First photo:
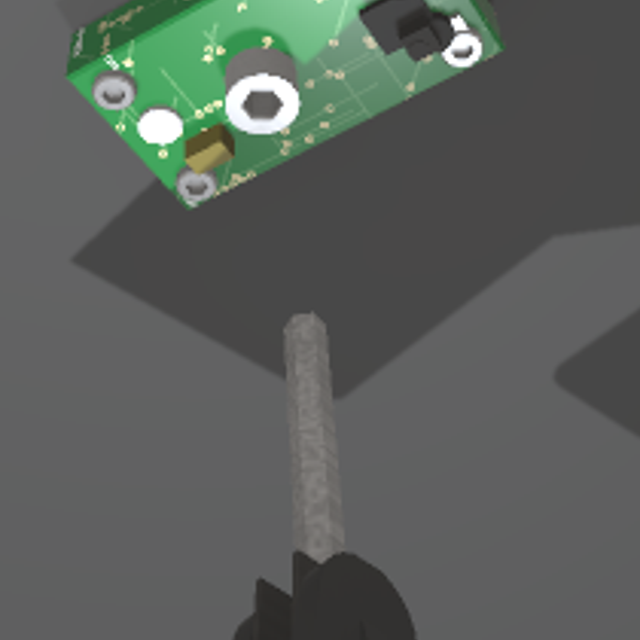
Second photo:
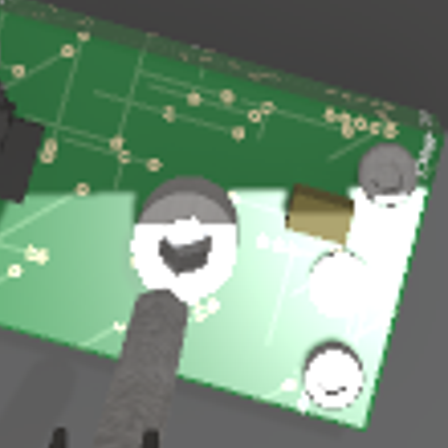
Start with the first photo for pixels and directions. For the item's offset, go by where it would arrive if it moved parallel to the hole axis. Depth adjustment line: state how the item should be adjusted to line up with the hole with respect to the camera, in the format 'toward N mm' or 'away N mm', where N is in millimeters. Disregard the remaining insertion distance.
toward 4.4 mm
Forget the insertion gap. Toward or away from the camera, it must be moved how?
Toward the camera
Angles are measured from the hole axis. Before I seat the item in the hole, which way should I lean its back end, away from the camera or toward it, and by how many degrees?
Away from the camera, by 2 degrees.
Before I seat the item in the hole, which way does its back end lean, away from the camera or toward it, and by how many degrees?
Toward the camera, by 2 degrees.
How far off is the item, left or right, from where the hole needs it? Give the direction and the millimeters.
4.0 mm right
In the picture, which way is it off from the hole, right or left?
right
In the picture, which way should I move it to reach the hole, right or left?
left
